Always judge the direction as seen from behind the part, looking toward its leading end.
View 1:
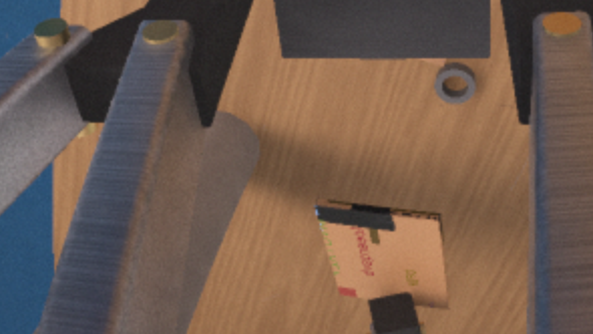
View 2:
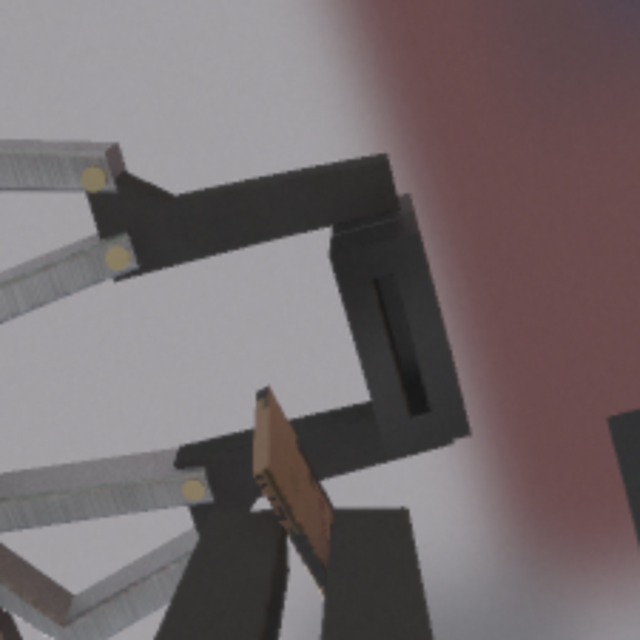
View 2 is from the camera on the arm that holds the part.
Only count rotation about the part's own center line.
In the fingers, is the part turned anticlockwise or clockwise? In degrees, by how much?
24 degrees anticlockwise
